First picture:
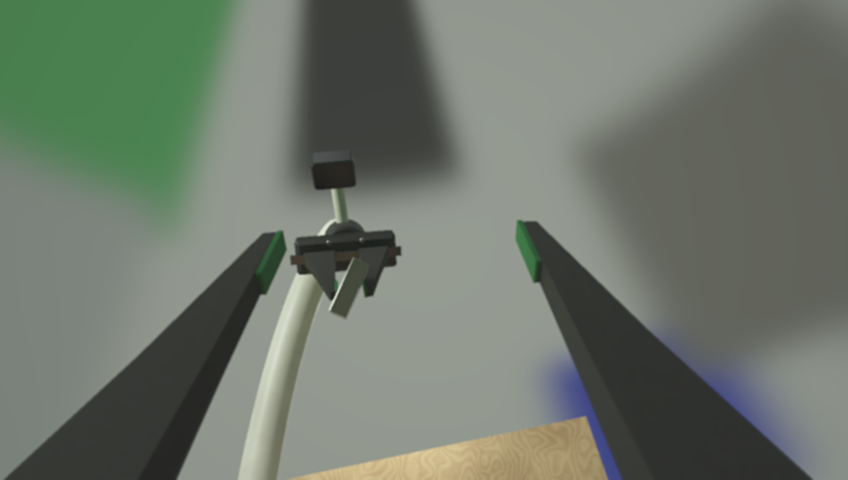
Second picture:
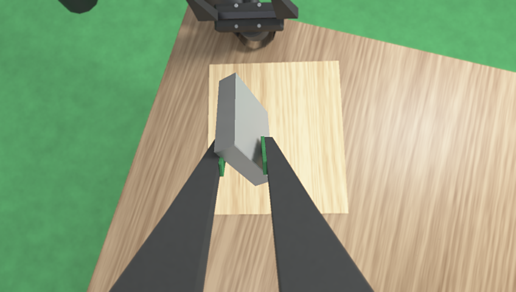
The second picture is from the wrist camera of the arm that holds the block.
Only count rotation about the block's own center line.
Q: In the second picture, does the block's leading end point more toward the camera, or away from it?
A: away
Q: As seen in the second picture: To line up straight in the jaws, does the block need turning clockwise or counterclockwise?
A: clockwise
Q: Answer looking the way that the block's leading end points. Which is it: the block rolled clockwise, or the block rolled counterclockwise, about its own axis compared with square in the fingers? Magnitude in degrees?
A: 29 deg counterclockwise
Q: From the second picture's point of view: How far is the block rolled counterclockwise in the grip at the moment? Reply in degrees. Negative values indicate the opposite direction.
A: 29
